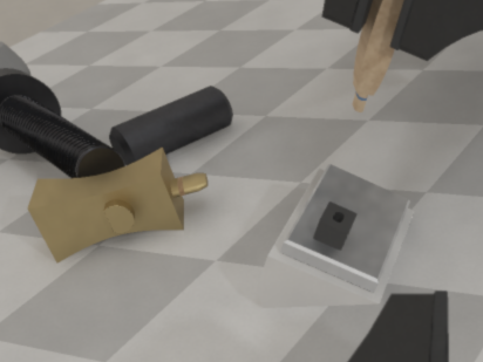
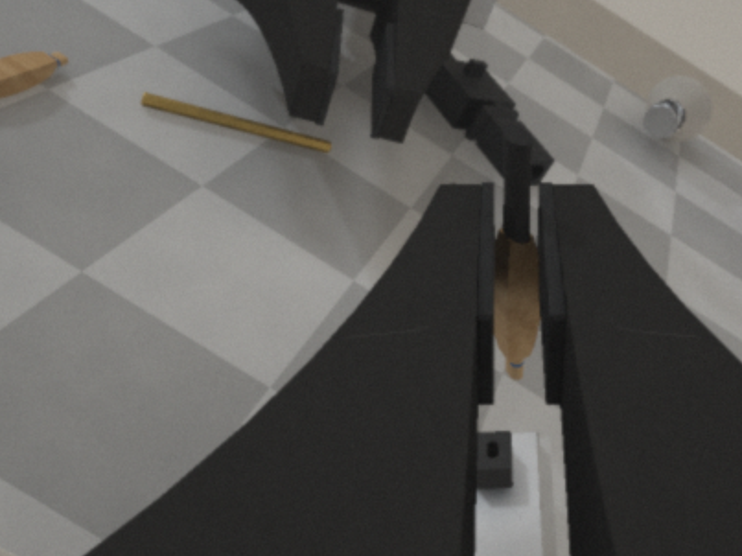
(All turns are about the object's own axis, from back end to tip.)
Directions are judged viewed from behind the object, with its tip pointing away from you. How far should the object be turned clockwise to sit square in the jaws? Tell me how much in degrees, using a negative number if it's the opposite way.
27
